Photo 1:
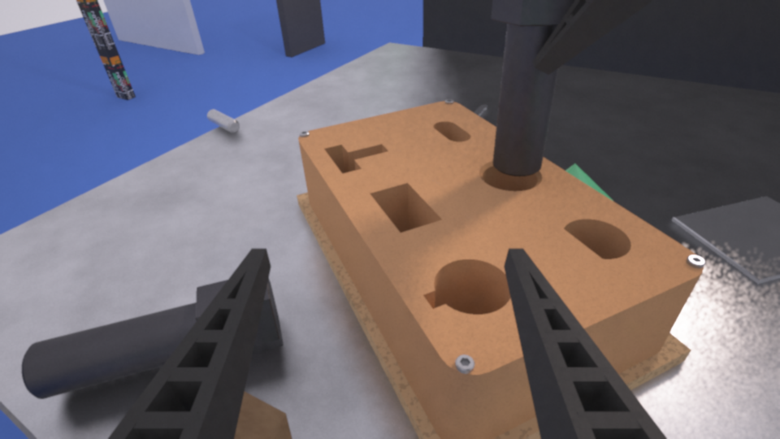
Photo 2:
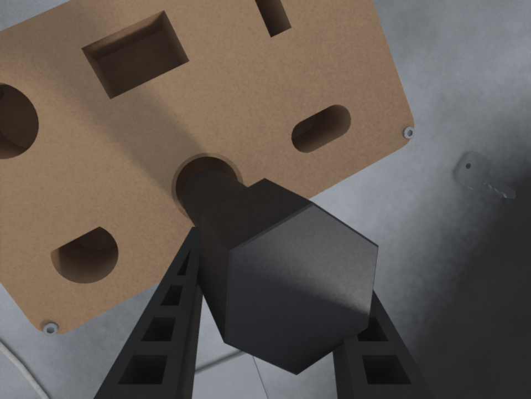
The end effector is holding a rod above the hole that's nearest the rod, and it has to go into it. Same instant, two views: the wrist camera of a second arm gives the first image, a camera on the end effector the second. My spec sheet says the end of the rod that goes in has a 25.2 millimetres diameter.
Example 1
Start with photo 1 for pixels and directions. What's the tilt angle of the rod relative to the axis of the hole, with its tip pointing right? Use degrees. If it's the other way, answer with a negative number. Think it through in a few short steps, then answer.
Tip at (516, 167)
50 mm back along its center line: (529, 71)
If it were straight, that would be at (531, 73)
The difference has a component of 1.8 px left
At about 2.22 px/mm, that's 1.8 / 2.22 = 0.8 mm
Its back end leans asin(0.8 / 50) = 1° that way, so its tip points right
Answer: 1
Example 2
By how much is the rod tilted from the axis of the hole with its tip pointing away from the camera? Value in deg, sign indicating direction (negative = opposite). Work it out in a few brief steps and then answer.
If it were straight, the rod would be seen about 61° from end-on
It's seen about 64° from end-on
Its back end leans 64 - 61 = 3° away from the camera, so its tip points towards the camera
Answer: -3
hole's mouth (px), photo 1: (510, 174)
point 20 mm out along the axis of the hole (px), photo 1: (515, 140)
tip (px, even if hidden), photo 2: (210, 196)
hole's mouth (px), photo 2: (208, 188)
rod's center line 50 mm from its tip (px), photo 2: (238, 225)
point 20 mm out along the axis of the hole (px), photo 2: (214, 197)
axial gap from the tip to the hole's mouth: 4.4 mm
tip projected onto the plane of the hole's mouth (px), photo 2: (208, 194)
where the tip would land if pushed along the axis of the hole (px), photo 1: (515, 174)
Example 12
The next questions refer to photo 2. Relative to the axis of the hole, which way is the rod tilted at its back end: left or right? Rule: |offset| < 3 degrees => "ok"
right
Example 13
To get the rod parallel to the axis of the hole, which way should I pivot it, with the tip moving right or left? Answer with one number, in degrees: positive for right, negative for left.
4
